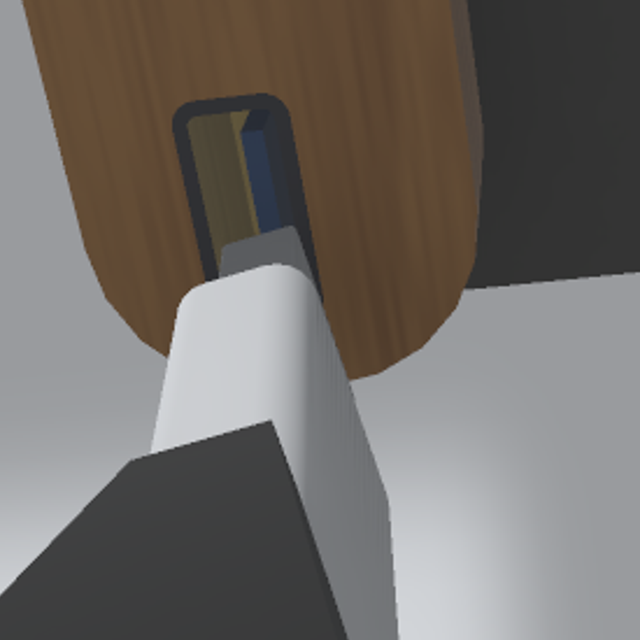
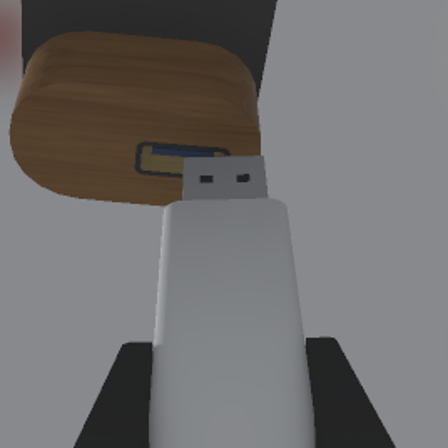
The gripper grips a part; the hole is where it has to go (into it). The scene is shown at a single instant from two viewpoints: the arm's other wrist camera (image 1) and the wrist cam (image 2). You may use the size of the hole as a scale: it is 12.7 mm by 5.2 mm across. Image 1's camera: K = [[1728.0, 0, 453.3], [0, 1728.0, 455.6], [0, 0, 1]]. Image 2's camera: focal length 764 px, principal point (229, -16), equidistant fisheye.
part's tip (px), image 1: (290, 324)
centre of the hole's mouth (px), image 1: (249, 214)
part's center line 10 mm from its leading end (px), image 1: (287, 395)
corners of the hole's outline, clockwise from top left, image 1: (185, 117), (272, 107), (310, 306), (227, 314)
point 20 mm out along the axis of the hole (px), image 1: (190, 366)
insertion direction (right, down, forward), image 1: [0.04, -0.50, 0.87]
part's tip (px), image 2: (224, 167)
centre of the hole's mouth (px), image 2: (182, 161)
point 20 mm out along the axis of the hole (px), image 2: (180, 260)
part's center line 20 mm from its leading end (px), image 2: (226, 257)
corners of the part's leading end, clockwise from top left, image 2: (183, 156), (264, 154), (263, 178), (185, 180)
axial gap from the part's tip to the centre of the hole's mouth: 2.5 mm
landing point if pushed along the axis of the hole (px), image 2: (223, 156)
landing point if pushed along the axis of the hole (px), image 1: (295, 306)
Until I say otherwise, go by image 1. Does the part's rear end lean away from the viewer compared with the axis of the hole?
no
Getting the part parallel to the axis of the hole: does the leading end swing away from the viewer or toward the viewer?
toward
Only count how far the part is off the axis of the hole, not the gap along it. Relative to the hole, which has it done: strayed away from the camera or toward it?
away
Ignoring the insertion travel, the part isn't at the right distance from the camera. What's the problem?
It's too far from the camera.
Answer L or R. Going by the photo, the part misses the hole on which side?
R
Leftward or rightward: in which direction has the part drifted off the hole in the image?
Rightward
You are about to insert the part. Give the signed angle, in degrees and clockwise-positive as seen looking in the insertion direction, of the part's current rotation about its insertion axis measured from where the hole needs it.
-8°
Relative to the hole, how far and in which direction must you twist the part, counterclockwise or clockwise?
Twist it 8° clockwise.
